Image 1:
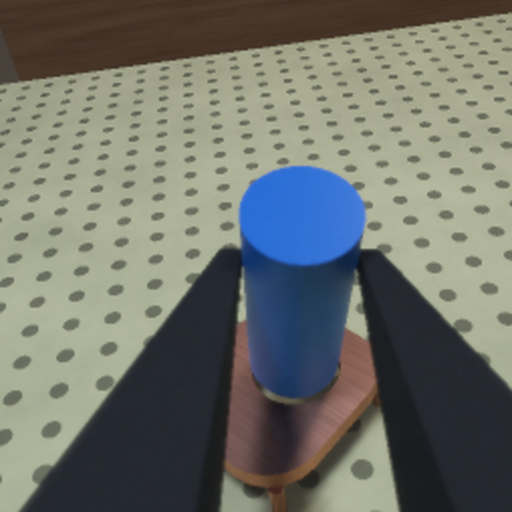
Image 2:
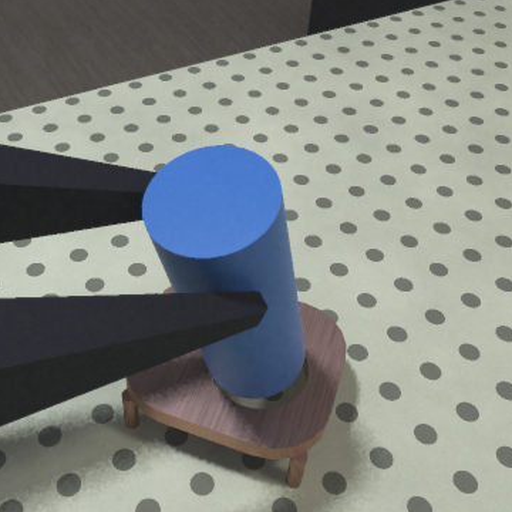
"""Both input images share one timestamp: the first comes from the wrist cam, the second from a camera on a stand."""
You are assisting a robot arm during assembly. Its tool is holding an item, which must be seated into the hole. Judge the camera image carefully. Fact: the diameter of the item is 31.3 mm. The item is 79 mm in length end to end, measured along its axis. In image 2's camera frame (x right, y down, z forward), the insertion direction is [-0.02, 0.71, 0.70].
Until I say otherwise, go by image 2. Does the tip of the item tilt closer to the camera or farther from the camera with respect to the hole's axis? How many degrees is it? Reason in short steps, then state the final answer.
Tip at (255,351)
50 mm back along its center line: (230,267)
If it were straight, that would be at (269,238)
The difference has a component of 28.9 px closer to the camera
At about 2.75 px/mm, that's 28.9 / 2.75 = 10.5 mm
Its upper end leans asin(10.5 / 50) = 12° that way, so its tip points farther from the camera
Answer: Farther, 12°
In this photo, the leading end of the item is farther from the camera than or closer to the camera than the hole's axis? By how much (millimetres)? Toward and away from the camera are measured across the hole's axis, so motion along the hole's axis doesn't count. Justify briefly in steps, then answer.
Image 2: tip at (255,351), hole at (259,365)
Image 1: tip at (293,355), hole at (295,366)
Let g be the gap along the axis, d the offset away from image 2's camera, and s the offset to the right in image 2
s ≈ -1.8 mm
In image 2 it looks 4.2 mm out along the axis: 0.58 g + 0.82 d + 0.01 s = 4.2
In image 1 it looks -0.2 mm across the axis (right is positive): -0.83 d + 0.56 s = -0.2
Solving: g = 8.6 mm, d = -1.0 mm
Answer: Closer, 1.0 mm
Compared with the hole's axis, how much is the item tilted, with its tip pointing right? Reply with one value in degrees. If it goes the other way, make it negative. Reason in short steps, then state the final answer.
Tip at (255,351)
50 mm back along its center line: (230,267)
If it were straight, that would be at (269,238)
The difference has a component of 33.9 px left
At about 3.88 px/mm, that's 33.9 / 3.88 = 8.7 mm
Its upper end leans asin(8.7 / 50) = 10° that way, so its tip points right
Answer: 10
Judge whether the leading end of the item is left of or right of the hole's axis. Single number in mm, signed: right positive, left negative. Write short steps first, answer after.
Tip at (255,351), hole at (259,365)
Gap along the axis ≈ 8.7 mm
Pushed straight in, it lands at (253,367)
Its miss has a component of 5.7 px left
Scale that way ≈ 3.09 px/mm
Offset = 5.7 / 3.09 = 1.8 mm
Answer: -1.8
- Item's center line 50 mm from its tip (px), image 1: (298,276)
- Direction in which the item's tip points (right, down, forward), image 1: [0.00, 0.60, 0.80]
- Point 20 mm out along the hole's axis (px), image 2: (264,327)
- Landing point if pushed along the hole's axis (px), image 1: (295,371)
